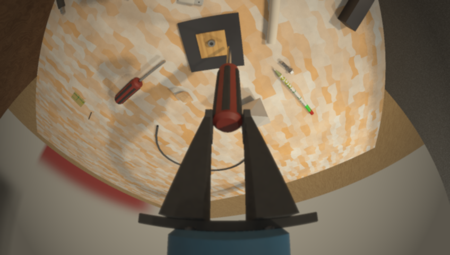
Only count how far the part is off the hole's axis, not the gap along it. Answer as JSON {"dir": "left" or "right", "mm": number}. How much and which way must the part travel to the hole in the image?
{"dir": "left", "mm": 25.5}
